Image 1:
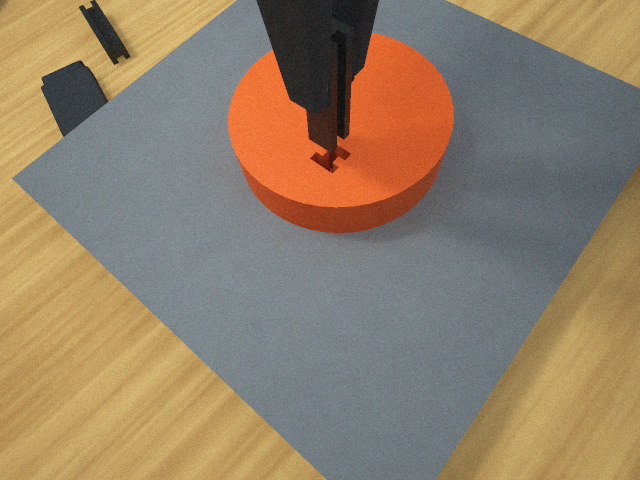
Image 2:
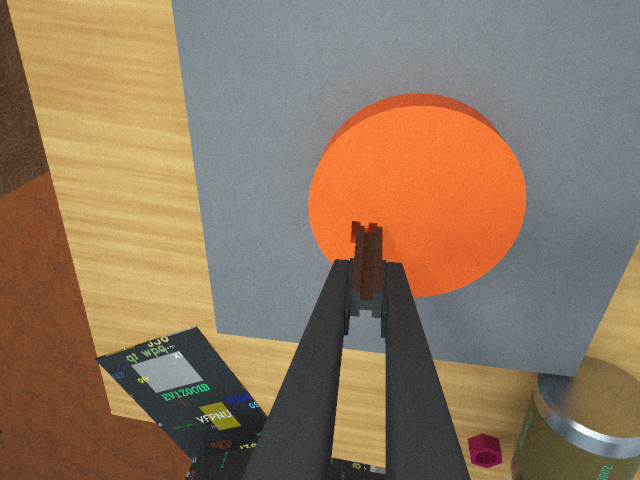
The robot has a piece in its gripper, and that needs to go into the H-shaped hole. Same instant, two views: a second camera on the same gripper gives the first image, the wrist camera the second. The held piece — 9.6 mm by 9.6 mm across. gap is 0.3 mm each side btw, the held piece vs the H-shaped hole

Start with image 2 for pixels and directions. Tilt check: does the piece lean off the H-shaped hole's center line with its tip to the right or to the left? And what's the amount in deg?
Left, 1 degree
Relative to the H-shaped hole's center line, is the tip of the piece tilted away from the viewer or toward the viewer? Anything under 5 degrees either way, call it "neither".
neither
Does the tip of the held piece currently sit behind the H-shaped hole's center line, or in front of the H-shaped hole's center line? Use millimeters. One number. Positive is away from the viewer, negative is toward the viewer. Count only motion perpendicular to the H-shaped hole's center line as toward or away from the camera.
-2
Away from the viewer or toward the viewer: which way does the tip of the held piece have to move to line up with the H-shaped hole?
Away
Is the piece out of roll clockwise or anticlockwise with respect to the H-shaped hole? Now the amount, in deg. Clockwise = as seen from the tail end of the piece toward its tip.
Anticlockwise, 2 degrees
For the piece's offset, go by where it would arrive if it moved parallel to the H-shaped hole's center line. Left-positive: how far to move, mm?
2 mm
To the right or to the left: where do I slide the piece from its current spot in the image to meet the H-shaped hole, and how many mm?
To the left, 2 mm
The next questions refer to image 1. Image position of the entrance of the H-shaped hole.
x=330, y=156
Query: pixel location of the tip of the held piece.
x=329, y=136
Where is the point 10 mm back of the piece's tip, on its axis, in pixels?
x=328, y=116
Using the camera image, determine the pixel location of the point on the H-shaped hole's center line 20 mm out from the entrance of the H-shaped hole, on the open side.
x=327, y=116
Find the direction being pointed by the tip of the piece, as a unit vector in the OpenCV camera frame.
[0.03, 0.43, 0.90]
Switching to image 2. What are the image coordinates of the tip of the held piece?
x=369, y=236
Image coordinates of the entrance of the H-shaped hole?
x=363, y=233
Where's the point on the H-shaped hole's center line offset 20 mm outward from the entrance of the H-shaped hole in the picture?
x=360, y=260
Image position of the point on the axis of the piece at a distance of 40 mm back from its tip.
x=366, y=304
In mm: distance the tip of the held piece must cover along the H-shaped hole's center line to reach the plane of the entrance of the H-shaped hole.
6 mm
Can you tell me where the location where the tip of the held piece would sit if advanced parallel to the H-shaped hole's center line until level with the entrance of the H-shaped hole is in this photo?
x=370, y=228
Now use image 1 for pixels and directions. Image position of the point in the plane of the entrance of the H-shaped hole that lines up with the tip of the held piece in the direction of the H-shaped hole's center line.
x=329, y=148
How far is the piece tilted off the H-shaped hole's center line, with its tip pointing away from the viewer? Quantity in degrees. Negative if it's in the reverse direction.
0
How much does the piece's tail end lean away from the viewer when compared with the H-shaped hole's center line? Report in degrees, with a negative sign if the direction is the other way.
0
